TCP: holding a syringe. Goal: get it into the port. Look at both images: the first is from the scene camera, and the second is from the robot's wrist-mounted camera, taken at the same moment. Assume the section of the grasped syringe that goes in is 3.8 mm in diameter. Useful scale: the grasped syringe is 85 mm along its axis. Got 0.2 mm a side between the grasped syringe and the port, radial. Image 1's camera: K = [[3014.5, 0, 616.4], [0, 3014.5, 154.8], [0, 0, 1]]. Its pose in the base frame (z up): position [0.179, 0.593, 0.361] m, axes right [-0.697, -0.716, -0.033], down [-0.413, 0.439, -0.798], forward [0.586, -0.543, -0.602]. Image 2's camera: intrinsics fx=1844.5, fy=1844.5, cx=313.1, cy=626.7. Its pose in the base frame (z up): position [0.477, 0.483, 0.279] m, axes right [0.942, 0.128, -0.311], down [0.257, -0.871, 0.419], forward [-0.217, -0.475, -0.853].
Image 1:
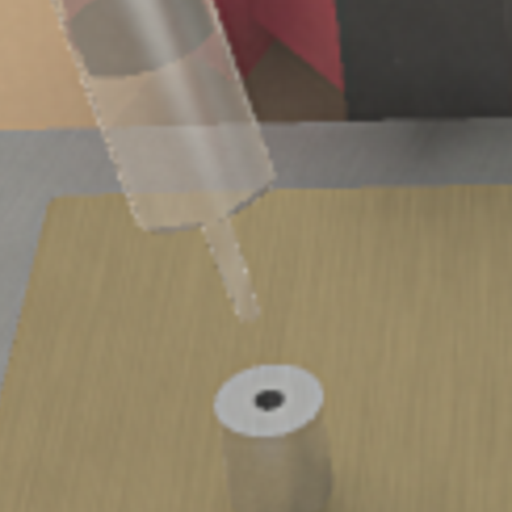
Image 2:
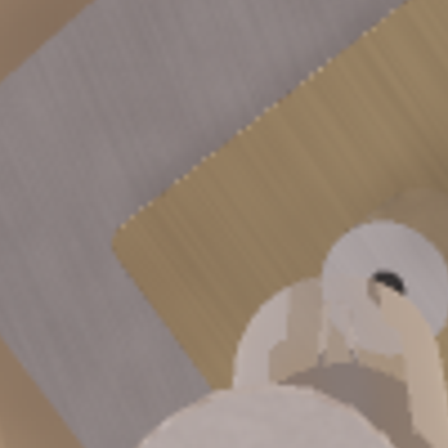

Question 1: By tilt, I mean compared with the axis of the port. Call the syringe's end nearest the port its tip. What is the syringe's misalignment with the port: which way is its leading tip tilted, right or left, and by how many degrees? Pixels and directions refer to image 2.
Left, 18 degrees
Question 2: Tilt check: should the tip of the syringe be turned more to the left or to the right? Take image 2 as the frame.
right
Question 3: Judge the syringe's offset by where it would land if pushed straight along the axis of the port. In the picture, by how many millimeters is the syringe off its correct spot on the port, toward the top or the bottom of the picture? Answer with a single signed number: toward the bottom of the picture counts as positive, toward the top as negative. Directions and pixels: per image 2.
-1.7 mm
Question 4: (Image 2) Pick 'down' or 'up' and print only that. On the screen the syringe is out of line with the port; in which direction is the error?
up
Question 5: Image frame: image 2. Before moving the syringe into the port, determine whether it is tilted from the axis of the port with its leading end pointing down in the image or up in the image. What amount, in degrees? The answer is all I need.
up, 1 degree
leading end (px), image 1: (250, 316)
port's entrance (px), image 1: (269, 399)
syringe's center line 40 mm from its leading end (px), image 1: (147, 40)
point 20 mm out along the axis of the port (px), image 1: (253, 283)
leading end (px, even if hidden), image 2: (335, 314)
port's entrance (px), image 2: (385, 289)
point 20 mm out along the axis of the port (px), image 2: (328, 344)
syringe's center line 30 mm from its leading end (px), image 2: (339, 423)
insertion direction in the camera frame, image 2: [0.31, -0.42, 0.85]
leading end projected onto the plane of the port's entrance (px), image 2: (381, 273)
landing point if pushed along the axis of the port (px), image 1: (262, 408)
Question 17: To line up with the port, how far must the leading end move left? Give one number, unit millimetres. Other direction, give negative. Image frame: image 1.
-0.9
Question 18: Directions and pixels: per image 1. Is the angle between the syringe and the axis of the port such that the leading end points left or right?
right
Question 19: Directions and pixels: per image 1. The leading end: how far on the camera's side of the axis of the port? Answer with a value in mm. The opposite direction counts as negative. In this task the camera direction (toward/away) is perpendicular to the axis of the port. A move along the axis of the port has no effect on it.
+1.5
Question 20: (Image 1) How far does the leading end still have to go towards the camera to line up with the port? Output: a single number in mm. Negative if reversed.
-1.5
